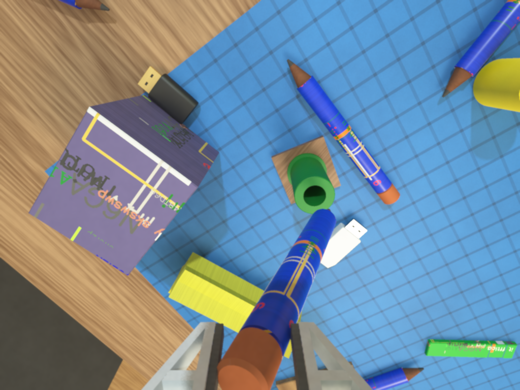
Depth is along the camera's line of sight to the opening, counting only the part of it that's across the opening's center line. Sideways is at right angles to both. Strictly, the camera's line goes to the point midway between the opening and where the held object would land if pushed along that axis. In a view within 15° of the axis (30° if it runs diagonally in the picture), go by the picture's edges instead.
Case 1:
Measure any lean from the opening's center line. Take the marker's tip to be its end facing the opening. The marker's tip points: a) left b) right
b
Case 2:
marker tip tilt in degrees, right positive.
15
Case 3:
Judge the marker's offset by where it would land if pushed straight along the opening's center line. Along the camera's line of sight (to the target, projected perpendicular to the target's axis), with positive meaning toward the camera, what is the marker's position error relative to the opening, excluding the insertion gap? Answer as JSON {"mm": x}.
{"mm": -7}
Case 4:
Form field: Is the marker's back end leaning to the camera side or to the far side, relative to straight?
The back end leans 12° to the camera side.
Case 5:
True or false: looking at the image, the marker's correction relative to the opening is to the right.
False
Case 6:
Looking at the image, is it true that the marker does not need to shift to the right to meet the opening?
Yes
